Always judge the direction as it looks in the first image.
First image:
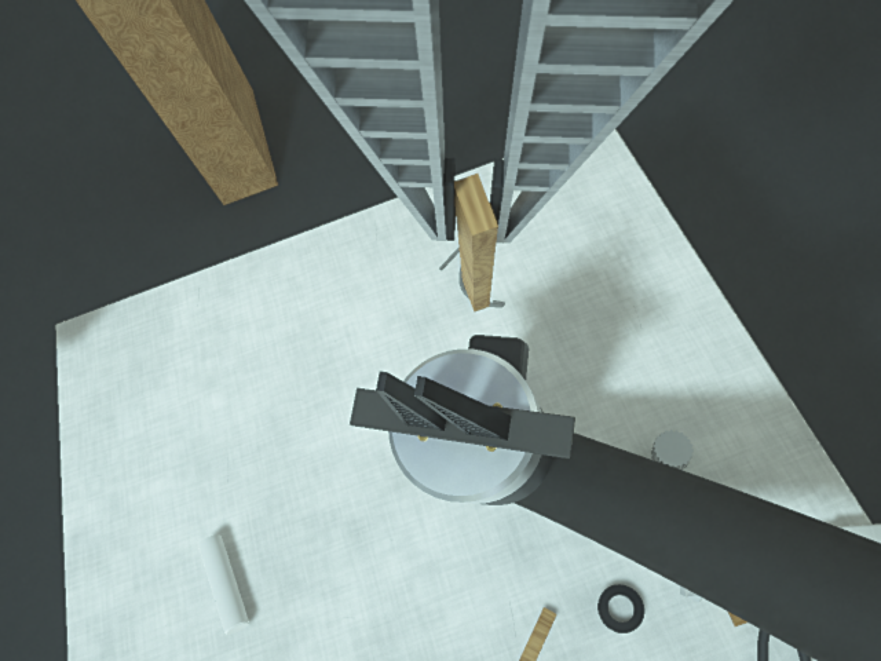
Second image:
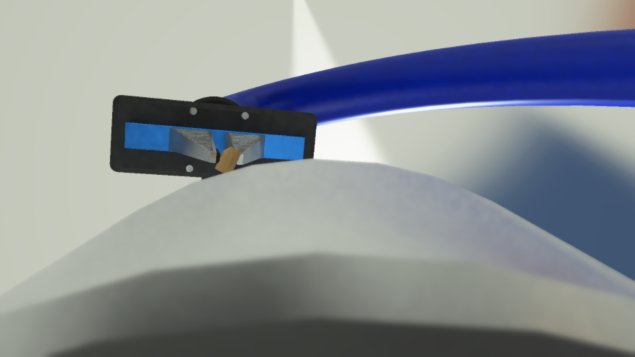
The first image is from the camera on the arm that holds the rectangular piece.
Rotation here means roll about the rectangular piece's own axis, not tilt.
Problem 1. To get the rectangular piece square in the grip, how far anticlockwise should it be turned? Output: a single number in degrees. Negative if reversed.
-21.8

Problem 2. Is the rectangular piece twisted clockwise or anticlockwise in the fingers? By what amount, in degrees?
anticlockwise, 21.8°
